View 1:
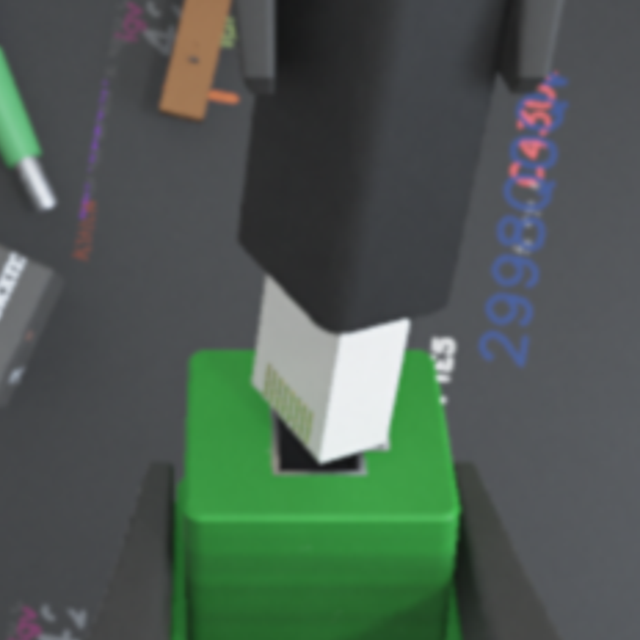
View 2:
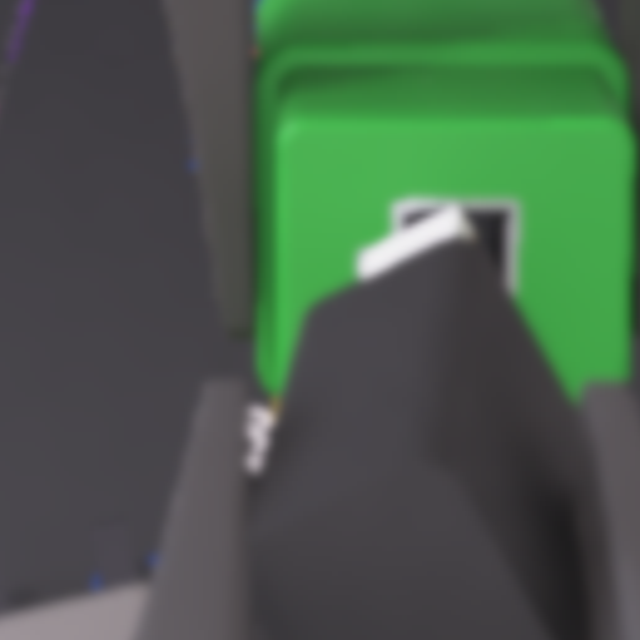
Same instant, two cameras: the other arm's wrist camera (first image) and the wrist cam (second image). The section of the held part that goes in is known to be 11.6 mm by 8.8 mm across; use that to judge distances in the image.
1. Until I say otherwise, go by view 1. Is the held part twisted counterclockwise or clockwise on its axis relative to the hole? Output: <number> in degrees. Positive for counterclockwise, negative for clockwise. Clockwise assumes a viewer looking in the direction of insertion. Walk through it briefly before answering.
Across its tip, its midline runs from (274, 426) to (358, 402)
Matched to the hole, that would run from (267, 410) to (366, 418)
So it's rolled about 29° counterclockwise
So: 29
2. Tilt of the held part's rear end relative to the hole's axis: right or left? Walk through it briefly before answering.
Tip at (316, 414)
30 mm back along its center line: (366, 114)
If it were straight, that would be at (327, 113)
The difference has a component of 39.3 px right
At about 12.87 px/mm, that's 39.3 / 12.87 = 3.1 mm
Its rear end leans asin(3.1 / 30) = 6° that way, so its tip points left
So: Right
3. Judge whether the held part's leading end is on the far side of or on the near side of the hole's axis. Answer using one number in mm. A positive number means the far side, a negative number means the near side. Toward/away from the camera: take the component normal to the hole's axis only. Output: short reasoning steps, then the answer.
View 1: tip at (316, 414), hole at (316, 426)
View 2: tip at (456, 304), hole at (454, 297)
Let g be the gap along the axis, d the offset away from view 1's camera, and s the offset to the right in view 1
s ≈ 0.0 mm
In view 1 it looks 1.1 mm out along the axis: 0.77 g + 0.63 d = 1.1
In view 2 it looks 0.4 mm out along the axis: 0.31 g + 0.92 d - 0.24 s = 0.4
Solving: g = 1.5 mm, d = -0.1 mm
So: -0.1
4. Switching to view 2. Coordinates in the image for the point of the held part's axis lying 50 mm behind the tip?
(410, 620)
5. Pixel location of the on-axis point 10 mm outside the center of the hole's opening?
(464, 347)
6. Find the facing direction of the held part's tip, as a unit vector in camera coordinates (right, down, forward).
[0.11, -0.24, 0.96]
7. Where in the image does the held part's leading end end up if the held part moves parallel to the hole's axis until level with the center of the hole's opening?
(454, 297)
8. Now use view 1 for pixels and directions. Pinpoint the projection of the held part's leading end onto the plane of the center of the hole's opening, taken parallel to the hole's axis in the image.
(316, 426)
